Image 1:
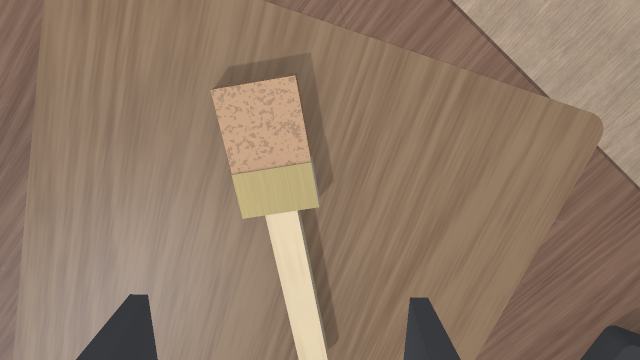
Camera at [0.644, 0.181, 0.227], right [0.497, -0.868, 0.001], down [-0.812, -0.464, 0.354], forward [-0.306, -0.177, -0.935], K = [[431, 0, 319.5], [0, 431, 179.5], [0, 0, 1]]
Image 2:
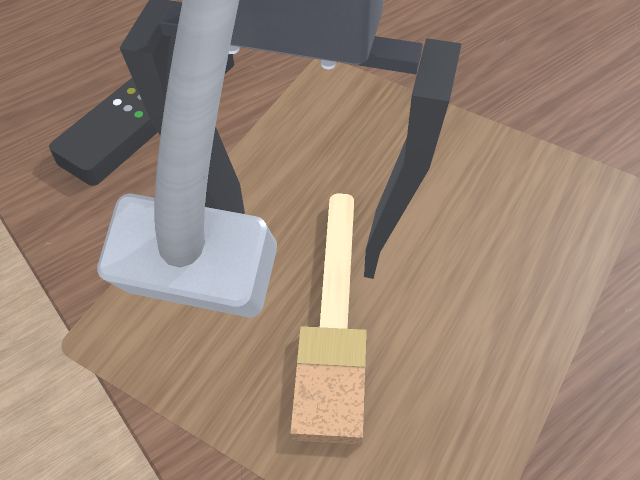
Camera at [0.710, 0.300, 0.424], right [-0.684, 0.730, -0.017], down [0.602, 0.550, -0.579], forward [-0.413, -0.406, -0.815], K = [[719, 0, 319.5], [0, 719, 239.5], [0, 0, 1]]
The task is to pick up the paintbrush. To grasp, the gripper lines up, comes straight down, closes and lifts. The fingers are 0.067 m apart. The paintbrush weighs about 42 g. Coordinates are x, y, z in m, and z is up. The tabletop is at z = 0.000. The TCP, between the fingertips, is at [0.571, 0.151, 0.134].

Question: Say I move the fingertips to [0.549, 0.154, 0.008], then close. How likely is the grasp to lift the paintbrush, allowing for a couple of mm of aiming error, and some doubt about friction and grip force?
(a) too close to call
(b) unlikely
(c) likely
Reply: c

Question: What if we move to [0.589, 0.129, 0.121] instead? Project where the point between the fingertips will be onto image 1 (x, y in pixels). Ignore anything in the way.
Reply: [378, 286]

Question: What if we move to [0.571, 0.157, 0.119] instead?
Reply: [264, 290]

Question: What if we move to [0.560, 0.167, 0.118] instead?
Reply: [219, 300]
